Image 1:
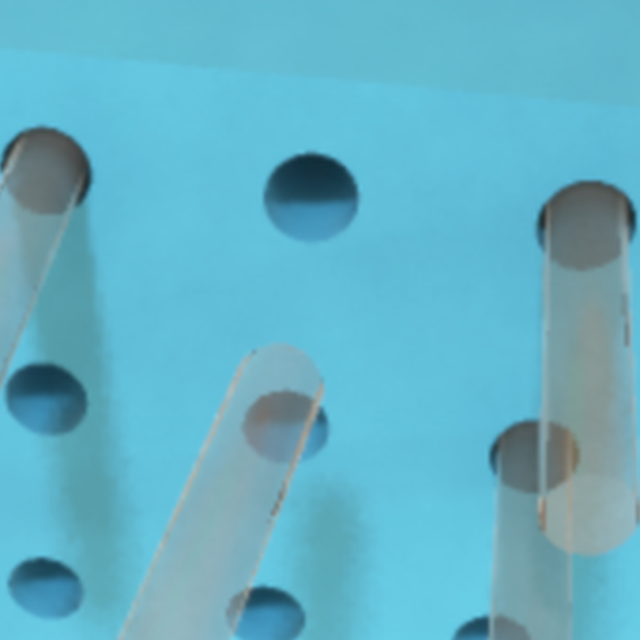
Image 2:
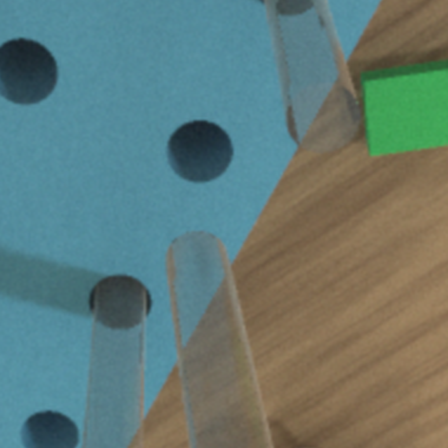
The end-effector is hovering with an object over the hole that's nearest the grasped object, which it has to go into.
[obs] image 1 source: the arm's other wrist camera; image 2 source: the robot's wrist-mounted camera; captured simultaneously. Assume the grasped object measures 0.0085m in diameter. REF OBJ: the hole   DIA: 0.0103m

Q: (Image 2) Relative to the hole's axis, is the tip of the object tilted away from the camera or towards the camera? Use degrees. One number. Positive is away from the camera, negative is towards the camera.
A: 5
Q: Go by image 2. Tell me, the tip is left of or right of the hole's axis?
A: left
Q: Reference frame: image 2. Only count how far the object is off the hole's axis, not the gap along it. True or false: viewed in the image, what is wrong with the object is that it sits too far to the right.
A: False
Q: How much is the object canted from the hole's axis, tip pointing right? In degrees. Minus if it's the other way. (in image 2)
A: -3
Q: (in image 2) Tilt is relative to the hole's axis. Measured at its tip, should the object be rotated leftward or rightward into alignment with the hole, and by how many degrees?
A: Rightward, 3°
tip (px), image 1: (281, 380)
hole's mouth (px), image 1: (311, 198)
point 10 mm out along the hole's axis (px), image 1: (301, 243)
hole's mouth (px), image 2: (199, 151)
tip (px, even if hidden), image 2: (196, 258)
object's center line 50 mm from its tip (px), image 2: (229, 439)
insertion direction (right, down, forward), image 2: [0.00, -0.55, 0.84]
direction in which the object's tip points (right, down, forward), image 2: [-0.05, -0.47, 0.88]
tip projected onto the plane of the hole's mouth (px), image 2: (192, 153)
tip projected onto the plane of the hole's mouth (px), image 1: (316, 206)
